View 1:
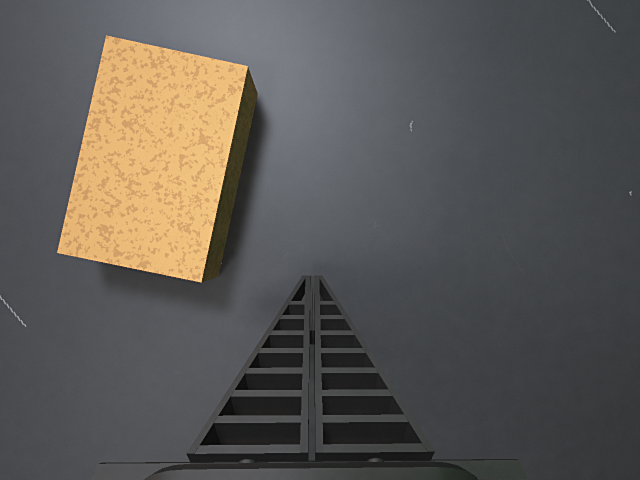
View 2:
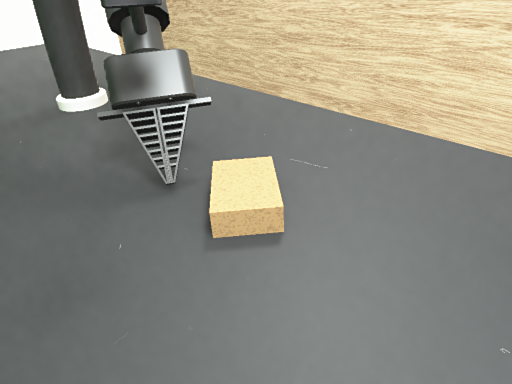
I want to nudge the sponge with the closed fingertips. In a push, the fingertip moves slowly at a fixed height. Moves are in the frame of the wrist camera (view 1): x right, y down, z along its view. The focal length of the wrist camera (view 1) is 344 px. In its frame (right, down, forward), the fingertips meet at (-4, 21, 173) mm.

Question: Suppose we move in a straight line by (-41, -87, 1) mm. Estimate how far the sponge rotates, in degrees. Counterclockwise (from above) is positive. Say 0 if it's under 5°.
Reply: 14
